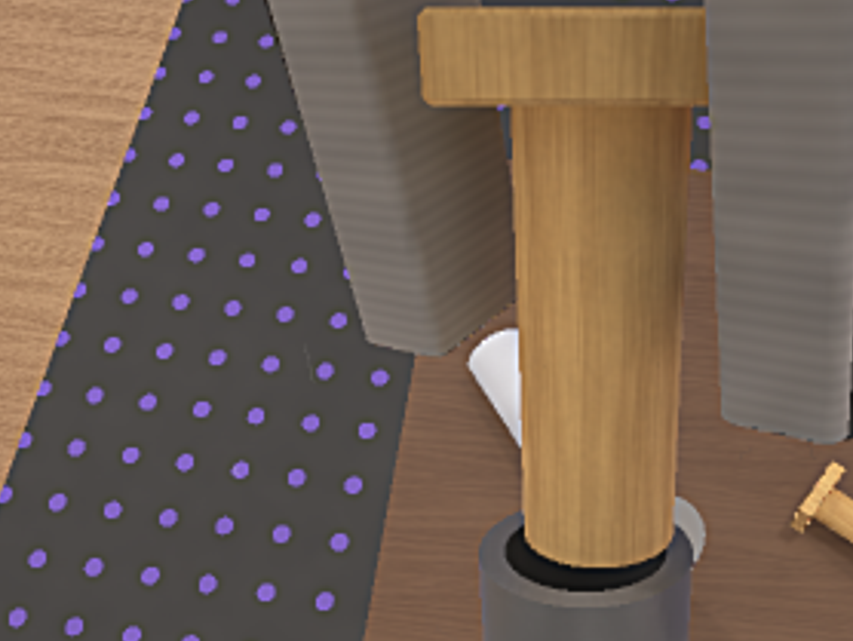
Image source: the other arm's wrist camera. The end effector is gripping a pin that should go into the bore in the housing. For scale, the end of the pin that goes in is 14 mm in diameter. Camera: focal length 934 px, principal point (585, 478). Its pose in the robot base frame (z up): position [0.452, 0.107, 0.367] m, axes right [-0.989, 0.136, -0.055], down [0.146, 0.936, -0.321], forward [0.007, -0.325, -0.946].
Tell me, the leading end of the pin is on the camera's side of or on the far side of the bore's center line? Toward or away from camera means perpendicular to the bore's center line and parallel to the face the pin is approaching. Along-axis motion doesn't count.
far side
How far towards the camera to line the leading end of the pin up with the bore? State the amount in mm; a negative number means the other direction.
1.3
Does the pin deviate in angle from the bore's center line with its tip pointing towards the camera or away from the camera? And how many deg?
0°
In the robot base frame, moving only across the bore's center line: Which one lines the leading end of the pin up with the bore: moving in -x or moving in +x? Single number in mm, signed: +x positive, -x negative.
1.3
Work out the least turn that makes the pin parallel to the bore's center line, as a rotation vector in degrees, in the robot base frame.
[0, 0, 0]
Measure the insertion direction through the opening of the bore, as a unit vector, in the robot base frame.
[0.14, 0.70, -0.70]
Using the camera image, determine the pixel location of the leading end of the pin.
(598, 529)
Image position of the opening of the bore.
(585, 548)
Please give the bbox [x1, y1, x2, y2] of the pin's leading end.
[524, 496, 672, 567]
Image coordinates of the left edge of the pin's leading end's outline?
(524, 528)
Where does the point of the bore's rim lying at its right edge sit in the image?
(667, 548)
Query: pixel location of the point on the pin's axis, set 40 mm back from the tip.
(601, 65)
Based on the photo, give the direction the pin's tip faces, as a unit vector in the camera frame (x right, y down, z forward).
[0.00, 0.90, 0.43]
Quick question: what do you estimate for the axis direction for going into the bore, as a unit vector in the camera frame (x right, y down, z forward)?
[0.00, 0.90, 0.43]
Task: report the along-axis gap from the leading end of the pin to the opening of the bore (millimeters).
1.3 mm
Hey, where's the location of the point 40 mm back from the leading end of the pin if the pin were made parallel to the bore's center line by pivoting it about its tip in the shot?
(601, 65)
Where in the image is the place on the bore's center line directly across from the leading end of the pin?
(585, 535)
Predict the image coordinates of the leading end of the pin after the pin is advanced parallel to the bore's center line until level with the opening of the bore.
(598, 541)
